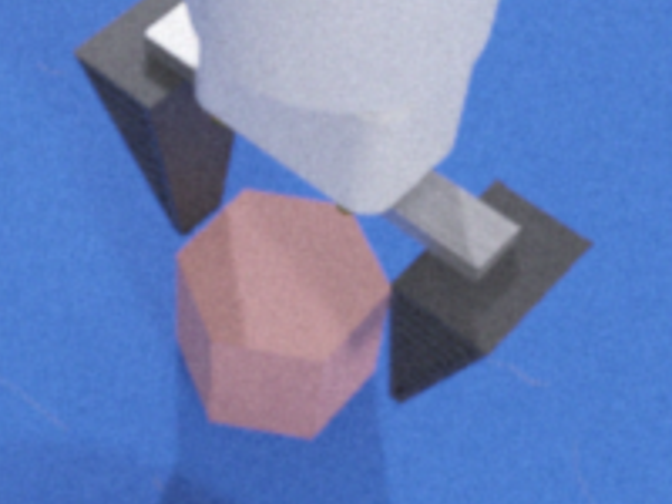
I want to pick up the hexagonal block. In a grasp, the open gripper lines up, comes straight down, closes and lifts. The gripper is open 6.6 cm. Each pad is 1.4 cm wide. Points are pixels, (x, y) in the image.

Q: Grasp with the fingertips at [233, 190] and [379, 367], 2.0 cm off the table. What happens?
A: It's held firmly, and lifts cleanly.
